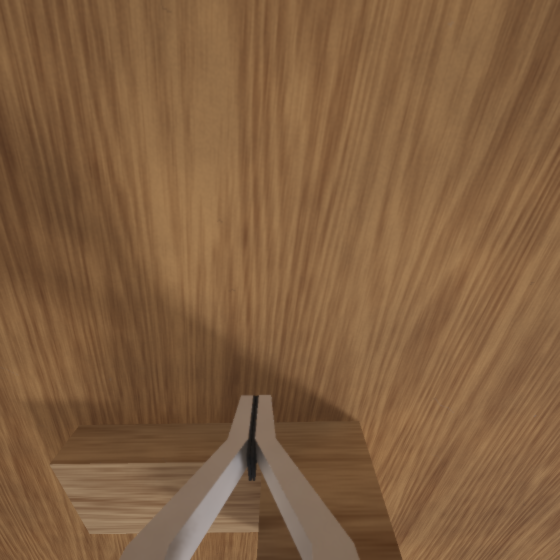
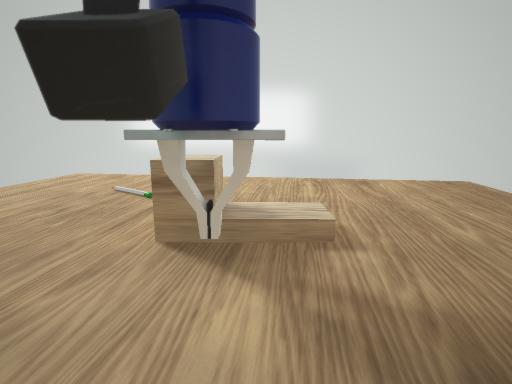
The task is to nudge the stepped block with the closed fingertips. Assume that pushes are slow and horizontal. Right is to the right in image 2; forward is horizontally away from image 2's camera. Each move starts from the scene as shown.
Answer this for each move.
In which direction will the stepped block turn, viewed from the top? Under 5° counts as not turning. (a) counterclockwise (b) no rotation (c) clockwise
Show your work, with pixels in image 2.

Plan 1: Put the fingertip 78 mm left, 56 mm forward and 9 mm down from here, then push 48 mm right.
Center of mass: [221, 204]
Path: [127, 223] to [185, 223]
The line of the push goes through the center of mass.
That leaves almost no lever to turn it.
Answer: b

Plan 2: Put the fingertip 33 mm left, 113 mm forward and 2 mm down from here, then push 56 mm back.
Center of mass: [221, 204]
Path: [194, 200] to [180, 215]
Looking along the push, its line passes 35 mm right of the center of mass.
Pushing on the right turns it counterclockwise.
Answer: a

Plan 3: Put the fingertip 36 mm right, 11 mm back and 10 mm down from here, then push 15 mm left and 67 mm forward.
Center of mass: [221, 204]
Path: [267, 257] to [246, 224]
Looking along the push, its line passes 19 mm right of the center of mass.
Pushing on the right turns it counterclockwise.
Answer: a
